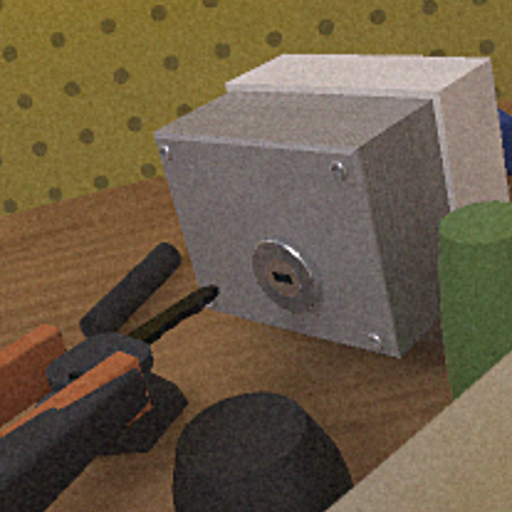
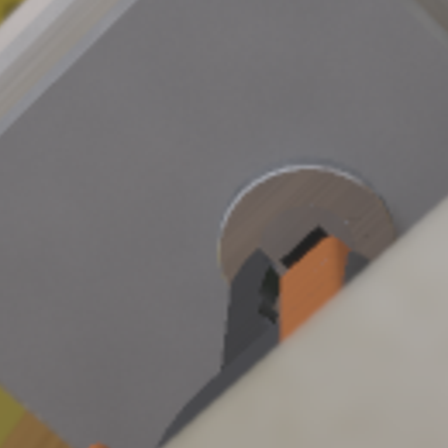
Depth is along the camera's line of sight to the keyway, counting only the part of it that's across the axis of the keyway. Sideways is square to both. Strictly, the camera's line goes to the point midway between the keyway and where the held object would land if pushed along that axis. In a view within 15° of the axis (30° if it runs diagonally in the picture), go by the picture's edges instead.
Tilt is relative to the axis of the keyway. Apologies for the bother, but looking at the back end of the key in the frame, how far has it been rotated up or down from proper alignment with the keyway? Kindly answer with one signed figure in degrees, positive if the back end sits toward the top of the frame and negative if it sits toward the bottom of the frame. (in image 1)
+3°

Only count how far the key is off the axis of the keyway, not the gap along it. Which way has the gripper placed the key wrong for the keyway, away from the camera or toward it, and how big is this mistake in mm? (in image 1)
Toward the camera, 8.0 mm.

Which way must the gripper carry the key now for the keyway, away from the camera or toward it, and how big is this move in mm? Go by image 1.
Away from the camera, 8.0 mm.

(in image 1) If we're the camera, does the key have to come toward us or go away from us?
away from us

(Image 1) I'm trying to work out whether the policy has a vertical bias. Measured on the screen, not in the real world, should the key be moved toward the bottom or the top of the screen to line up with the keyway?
Bottom

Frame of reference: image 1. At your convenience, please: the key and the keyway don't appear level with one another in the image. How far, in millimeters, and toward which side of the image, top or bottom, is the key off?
Toward the top, 8.1 mm

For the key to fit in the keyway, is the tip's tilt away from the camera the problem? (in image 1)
Yes

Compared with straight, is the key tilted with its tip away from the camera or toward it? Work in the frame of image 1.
It's tilted with its tip away from the camera.

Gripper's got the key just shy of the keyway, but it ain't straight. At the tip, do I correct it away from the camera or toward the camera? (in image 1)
Toward
